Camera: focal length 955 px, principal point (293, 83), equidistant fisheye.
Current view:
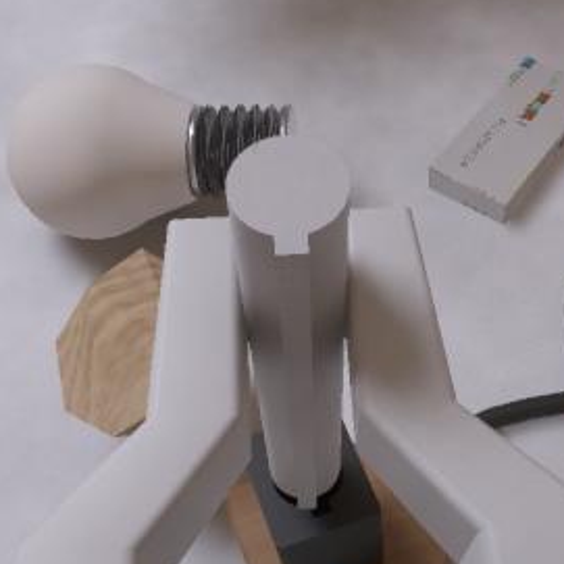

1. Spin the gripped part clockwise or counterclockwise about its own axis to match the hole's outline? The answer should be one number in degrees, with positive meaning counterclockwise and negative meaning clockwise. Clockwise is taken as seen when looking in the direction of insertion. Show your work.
Across its tip, its midline runs from (270, 467) to (339, 463)
Matched to the hole, that would run from (271, 476) to (337, 454)
So it's rolled about 16° clockwise
Final answer: 16
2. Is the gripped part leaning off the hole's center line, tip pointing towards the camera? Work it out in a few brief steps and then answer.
If it were straight, the gripped part would be seen about 25° from end-on
It's seen about 19° from end-on
Its back end leans 25 - 19 = 6° towards the camera, so its tip points away from the camera
Final answer: No
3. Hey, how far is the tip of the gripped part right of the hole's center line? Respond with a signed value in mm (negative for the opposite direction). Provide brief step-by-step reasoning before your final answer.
Tip at (304, 465), hole at (307, 475)
Gap along the axis ≈ 4.2 mm
Pushed straight in, it lands at (307, 475)
Its miss has a component of 0.4 px left
Scale that way ≈ 5.72 px/mm
Offset = 0.4 / 5.72 = 0.1 mm
Final answer: -0.1
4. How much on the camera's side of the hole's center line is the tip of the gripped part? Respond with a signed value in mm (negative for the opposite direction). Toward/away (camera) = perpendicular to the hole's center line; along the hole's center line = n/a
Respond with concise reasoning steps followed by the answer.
Tip at (304, 465), hole at (307, 475)
Gap along the axis ≈ 4.2 mm
Pushed straight in, it lands at (307, 475)
Its miss has a component of 0.2 px away from the camera
Scale that way ≈ 5.06 px/mm
Offset = 0.2 / 5.06 = 0.0 mm
Final answer: 0.0
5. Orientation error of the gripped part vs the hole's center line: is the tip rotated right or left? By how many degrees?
Left, 3 degrees
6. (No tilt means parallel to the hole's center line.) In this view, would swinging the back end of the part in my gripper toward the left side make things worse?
No
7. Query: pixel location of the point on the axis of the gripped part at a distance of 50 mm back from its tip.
(297, 340)
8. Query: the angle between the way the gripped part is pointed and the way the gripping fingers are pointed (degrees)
90 degrees
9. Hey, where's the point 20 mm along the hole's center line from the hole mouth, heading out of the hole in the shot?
(295, 424)
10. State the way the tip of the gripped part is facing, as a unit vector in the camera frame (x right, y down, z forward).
[0.03, 0.66, 0.75]
